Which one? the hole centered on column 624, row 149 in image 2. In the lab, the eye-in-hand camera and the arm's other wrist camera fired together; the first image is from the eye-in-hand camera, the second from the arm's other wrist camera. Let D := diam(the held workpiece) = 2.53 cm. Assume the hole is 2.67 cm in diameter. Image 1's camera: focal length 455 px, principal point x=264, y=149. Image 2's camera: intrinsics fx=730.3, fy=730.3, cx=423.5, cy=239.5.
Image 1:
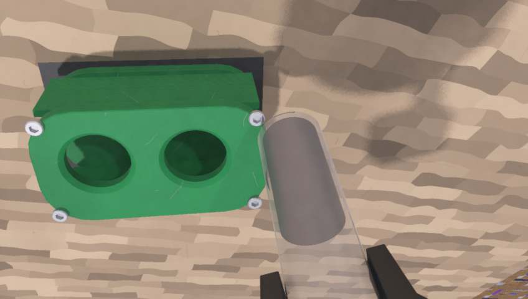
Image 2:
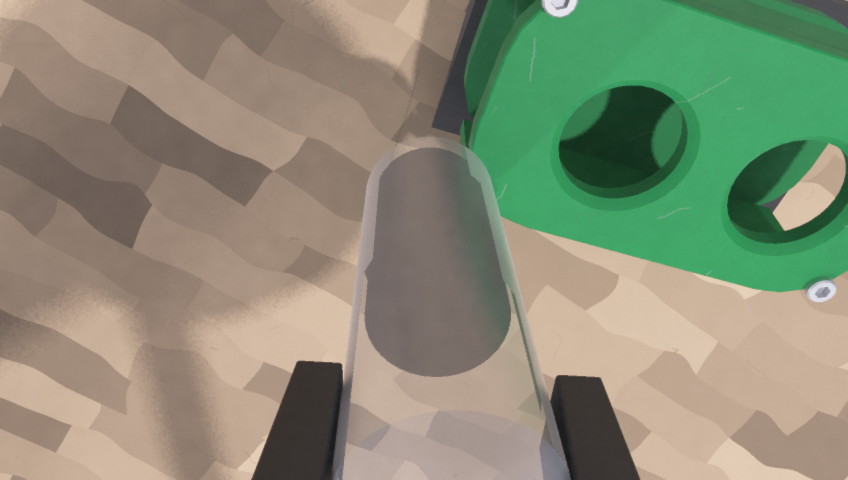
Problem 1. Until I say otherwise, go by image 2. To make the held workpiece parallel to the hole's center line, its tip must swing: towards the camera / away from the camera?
Towards

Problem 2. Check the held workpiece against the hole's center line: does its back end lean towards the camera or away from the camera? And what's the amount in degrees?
7.4 degrees towards

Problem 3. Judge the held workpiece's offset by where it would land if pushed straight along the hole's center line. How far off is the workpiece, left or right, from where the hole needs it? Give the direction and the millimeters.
40.4 mm left

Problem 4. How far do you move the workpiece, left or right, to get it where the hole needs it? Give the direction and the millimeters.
40.4 mm right
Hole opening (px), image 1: x=195, y=159
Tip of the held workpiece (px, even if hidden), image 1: x=289, y=135
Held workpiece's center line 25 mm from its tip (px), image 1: x=301, y=181
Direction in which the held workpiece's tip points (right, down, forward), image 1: [-0.13, -0.67, 0.73]
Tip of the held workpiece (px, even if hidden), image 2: x=429, y=194
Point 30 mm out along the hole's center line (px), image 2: x=660, y=231
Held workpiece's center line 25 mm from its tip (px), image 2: x=433, y=254
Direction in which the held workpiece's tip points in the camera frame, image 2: [-0.02, -0.46, 0.89]
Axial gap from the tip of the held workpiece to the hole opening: 10.7 mm
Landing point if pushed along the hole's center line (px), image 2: x=429, y=168
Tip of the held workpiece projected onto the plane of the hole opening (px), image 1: x=284, y=121
